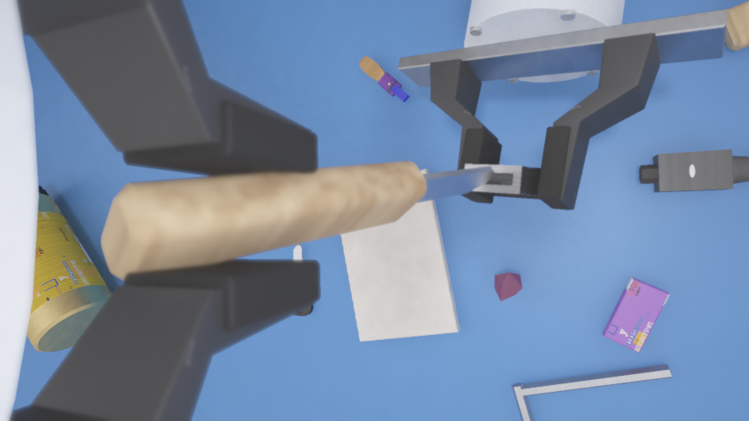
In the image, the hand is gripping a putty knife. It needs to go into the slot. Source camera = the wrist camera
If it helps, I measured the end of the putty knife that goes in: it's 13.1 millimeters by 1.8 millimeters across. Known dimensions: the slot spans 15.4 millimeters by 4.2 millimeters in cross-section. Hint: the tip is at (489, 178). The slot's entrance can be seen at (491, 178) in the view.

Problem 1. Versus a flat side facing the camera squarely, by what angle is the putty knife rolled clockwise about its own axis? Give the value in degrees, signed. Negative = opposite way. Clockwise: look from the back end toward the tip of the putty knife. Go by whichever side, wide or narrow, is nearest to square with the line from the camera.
-29

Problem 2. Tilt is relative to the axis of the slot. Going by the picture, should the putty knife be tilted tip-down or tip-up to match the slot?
tip-down

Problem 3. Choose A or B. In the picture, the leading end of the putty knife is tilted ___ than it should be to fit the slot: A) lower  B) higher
B

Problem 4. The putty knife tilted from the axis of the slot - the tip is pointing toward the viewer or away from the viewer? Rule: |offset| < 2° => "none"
toward

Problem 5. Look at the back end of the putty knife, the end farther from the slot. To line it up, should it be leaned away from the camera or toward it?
Toward it

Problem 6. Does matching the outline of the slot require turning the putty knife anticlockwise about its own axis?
no

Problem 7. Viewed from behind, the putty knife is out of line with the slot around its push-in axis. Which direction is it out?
Counterclockwise

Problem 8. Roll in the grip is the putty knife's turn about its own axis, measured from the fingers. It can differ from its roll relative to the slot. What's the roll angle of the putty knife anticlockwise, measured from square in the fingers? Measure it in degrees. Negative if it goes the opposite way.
+32
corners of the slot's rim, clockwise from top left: (471, 171), (513, 173), (512, 185), (470, 183)
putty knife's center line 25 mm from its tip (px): (449, 184)
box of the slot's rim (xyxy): [470, 171, 513, 185]

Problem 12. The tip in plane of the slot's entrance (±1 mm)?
yes
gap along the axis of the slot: 0.5 mm
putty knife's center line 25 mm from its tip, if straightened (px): (456, 173)
